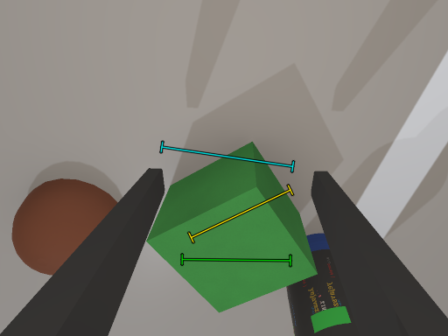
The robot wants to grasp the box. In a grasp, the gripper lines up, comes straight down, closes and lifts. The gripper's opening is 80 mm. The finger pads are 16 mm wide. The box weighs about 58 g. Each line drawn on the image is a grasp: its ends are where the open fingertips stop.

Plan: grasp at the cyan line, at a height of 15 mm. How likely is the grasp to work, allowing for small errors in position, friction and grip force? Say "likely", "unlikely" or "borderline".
unlikely
